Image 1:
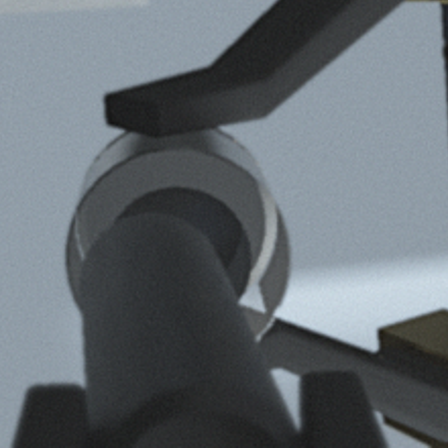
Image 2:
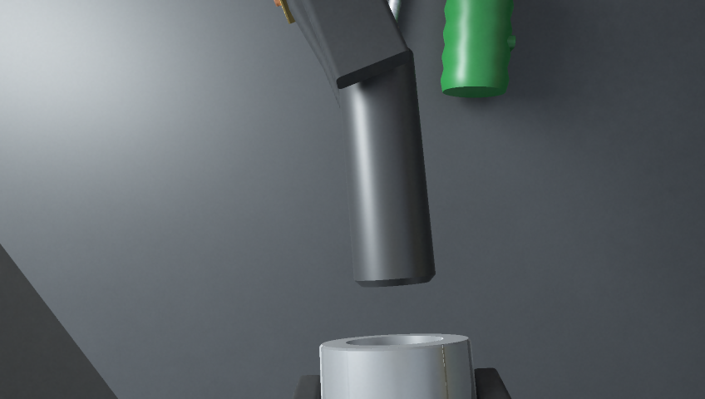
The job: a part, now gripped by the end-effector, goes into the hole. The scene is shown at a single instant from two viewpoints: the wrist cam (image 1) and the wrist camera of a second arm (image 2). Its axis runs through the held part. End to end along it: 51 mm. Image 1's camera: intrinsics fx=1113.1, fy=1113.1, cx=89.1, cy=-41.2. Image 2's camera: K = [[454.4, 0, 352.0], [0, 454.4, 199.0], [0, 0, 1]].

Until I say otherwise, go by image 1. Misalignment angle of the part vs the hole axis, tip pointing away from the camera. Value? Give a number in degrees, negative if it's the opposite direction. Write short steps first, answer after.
If it were straight, the part would be seen about 18° from end-on
It's seen about 19° from end-on
Its rear end leans 19 - 18 = 1° away from the camera, so its tip points towards the camera
Answer: -1
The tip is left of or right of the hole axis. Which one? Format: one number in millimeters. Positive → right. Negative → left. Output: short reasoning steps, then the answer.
Tip at (150, 280), hole at (177, 259)
Gap along the axis ≈ 11.1 mm
Pushed straight in, it lands at (151, 253)
Its miss has a component of 26.5 px left
Scale that way ≈ 7.69 px/mm
Offset = 26.5 / 7.69 = 3.4 mm
Answer: -3.4
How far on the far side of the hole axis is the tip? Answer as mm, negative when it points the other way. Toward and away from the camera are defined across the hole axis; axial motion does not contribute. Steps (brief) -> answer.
Image 1: tip at (150, 280), hole at (177, 259)
Image 2: tip at (395, 283), hole at (394, 340)
Let g be the gap along the axis, d the offset away from image 1's camera, and s the offset to the right in image 1
s ≈ -3.5 mm
In image 1 it looks 2.2 mm out along the axis: 0.29 g + 0.96 d + 0.04 s = 2.2
In image 2 it looks 11.3 mm out along the axis: 1.0 g - 0.09 s = 11.3
Solving: g = 11.0 mm, d = -0.9 mm
Answer: -0.9
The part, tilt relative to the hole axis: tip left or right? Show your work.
Tip at (150, 280)
30 mm back along its center line: (176, 385)
If it were straight, that would be at (147, 380)
The difference has a component of 28.9 px right
At about 10.7 px/mm, that's 28.9 / 10.7 = 2.7 mm
Its rear end leans asin(2.7 / 30) = 5° that way, so its tip points left
Answer: Left
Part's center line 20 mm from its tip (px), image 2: (386, 190)
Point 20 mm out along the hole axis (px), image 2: (387, 239)
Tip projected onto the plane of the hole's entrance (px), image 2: (398, 338)
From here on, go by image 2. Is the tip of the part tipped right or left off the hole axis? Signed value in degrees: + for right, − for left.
1
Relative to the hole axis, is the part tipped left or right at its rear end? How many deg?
1° left
